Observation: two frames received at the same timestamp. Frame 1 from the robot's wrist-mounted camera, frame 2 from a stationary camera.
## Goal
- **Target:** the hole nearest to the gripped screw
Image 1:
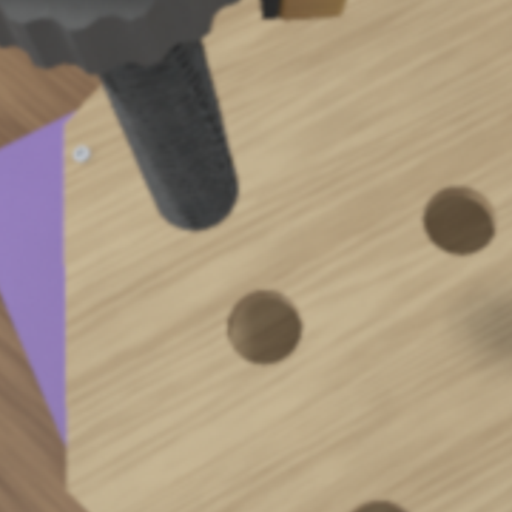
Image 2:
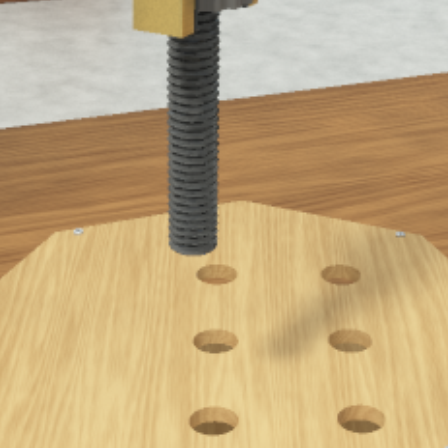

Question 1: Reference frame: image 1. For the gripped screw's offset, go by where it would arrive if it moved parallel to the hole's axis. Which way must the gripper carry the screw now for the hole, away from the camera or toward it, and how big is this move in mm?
Toward the camera, 5.7 mm.

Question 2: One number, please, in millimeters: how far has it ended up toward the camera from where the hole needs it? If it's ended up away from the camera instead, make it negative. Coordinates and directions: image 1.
-5.7 mm

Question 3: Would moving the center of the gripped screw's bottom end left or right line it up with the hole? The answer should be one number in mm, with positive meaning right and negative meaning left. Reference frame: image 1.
5.4

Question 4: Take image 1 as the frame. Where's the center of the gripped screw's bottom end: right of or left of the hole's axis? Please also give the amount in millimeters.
left, 5.4 mm

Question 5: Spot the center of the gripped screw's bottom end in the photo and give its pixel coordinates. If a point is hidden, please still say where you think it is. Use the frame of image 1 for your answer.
(197, 191)

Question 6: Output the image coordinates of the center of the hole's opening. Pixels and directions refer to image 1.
(264, 326)

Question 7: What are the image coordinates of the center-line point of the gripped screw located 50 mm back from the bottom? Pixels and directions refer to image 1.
(153, 67)

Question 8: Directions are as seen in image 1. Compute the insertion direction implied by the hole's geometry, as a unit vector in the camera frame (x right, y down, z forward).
[0.08, 0.51, 0.86]

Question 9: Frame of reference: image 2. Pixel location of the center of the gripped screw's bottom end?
(193, 245)

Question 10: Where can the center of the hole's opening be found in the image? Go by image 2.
(213, 420)

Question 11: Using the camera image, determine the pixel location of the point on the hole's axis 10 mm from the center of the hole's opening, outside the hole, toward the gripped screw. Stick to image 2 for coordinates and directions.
(213, 397)

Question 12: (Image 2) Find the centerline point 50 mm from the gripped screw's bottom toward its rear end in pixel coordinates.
(193, 103)

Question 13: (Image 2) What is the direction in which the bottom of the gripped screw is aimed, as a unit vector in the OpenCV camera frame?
[-0.09, 0.87, 0.48]

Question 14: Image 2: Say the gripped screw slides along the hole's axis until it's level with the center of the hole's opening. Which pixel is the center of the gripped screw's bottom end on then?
(194, 428)

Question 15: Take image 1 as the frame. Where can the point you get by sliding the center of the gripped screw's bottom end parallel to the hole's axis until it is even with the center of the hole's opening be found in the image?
(235, 310)
